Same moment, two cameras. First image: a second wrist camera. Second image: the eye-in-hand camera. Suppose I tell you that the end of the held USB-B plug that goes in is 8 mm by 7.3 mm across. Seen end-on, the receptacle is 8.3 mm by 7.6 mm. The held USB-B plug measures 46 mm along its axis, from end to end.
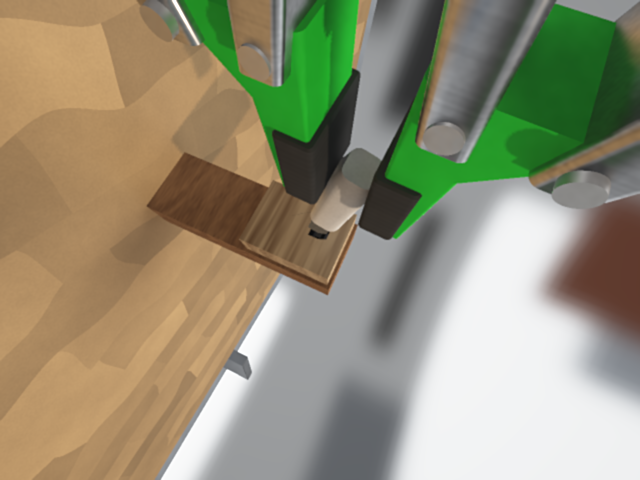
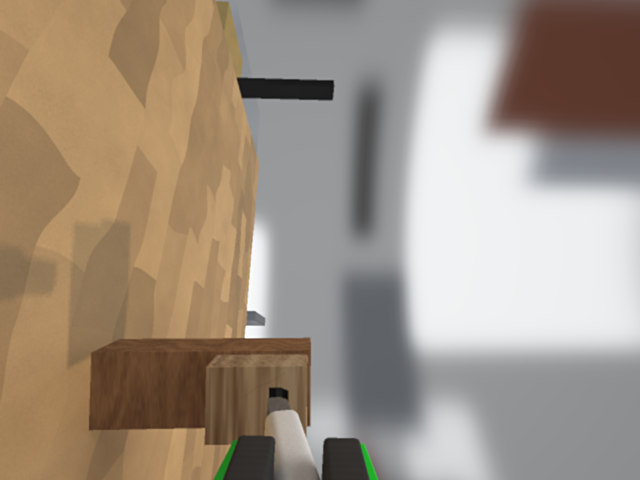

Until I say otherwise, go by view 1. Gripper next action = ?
Swing the held USB-B plug's rear end 12° left and 6° away from the camera, pivoting on its tip. Turn it 3° counterclockwise, as seen from its rear end. Then push it straight in.
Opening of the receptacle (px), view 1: [320, 229]
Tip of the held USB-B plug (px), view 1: [321, 223]
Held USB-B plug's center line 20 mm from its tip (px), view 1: [334, 205]
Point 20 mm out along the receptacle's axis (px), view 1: [320, 208]
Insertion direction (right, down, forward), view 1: [0.00, 0.31, 0.95]
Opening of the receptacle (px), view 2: [278, 398]
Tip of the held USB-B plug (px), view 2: [277, 408]
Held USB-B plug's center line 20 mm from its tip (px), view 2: [285, 443]
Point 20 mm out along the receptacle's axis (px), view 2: [271, 430]
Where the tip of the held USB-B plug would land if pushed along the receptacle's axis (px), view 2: [279, 398]
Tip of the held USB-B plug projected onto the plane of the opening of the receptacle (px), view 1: [321, 229]
